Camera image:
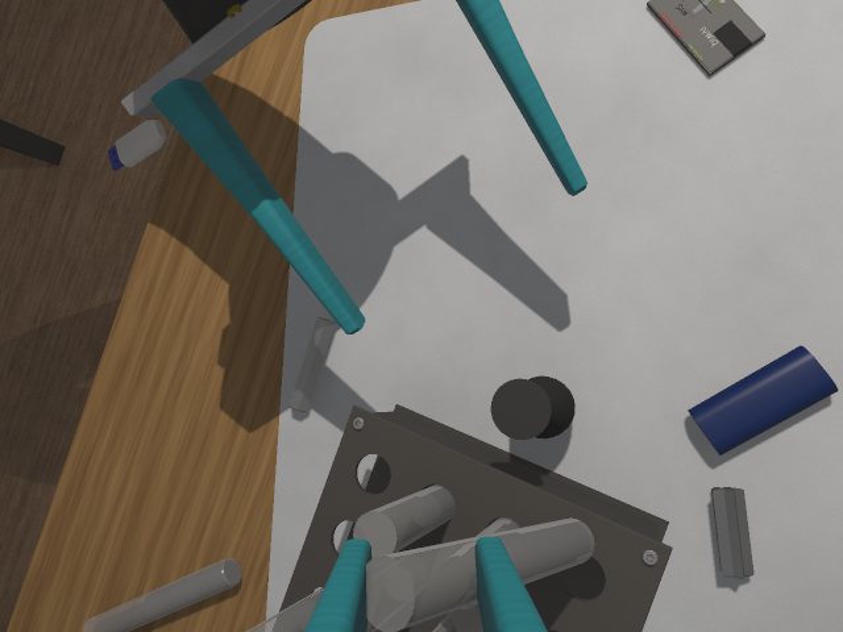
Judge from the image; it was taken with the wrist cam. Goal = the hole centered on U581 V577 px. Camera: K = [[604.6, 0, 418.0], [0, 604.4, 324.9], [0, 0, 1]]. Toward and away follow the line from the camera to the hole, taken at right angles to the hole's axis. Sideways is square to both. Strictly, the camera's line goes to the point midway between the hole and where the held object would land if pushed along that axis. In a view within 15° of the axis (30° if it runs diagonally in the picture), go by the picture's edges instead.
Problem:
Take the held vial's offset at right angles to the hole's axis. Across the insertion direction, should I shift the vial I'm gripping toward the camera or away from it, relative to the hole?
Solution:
I should shift it away from the camera.

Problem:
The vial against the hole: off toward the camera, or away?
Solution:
toward the camera

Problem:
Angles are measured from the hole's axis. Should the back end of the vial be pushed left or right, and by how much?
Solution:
Right, 15°

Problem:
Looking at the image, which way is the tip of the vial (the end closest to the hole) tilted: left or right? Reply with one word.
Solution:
right

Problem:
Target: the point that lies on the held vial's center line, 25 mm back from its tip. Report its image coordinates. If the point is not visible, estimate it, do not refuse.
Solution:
(542, 549)

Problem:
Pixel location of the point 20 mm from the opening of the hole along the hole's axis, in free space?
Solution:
(574, 594)

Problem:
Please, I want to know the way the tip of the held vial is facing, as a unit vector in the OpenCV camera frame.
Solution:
[0.58, 0.18, 0.79]

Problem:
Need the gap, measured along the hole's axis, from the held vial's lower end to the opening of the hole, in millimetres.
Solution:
12

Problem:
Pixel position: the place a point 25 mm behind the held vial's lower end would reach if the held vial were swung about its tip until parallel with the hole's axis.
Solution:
(564, 559)

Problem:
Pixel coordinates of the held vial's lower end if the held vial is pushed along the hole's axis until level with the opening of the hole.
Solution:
(578, 533)

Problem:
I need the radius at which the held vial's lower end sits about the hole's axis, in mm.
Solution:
15
